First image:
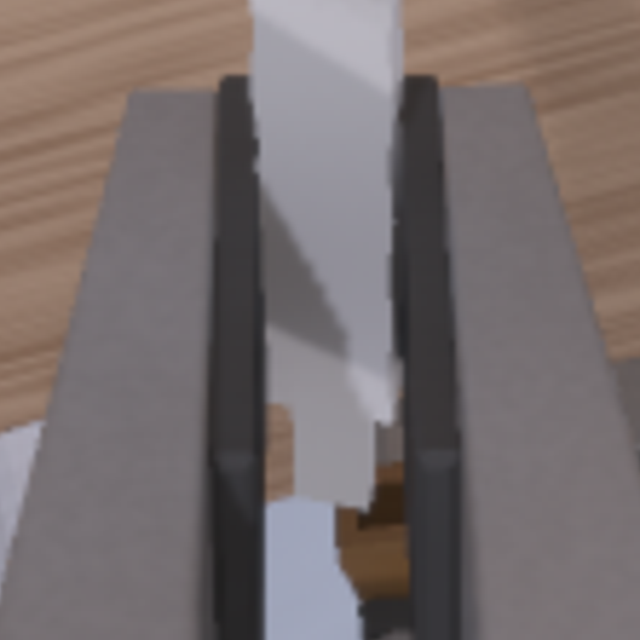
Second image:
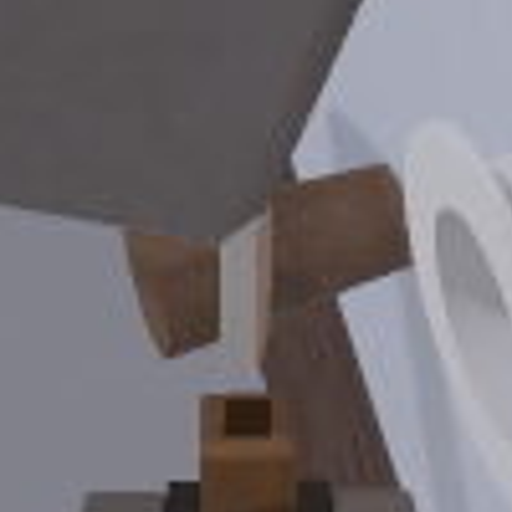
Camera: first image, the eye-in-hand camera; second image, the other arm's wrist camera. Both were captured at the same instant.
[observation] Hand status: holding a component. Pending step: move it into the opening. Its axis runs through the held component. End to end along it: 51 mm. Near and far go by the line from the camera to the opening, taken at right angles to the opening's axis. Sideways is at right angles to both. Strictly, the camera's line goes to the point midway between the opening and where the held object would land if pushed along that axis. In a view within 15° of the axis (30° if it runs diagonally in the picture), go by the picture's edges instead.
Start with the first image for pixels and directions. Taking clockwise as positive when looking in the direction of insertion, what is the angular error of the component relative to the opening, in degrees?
11.4°

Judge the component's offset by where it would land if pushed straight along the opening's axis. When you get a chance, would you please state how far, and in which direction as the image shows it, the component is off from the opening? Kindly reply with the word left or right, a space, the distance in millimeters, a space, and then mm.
left 2 mm

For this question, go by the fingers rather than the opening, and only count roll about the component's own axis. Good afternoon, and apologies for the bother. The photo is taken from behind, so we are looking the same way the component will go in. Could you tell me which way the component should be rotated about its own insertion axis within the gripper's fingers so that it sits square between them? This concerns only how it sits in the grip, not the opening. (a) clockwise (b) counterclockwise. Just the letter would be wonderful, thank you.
b

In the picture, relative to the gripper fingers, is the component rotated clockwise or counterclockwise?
It's rotated clockwise.

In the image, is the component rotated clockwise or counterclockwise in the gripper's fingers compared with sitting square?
clockwise

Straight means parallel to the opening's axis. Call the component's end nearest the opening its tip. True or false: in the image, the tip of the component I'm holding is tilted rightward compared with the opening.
False

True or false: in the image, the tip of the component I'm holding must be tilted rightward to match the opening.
True

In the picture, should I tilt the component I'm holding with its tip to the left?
No
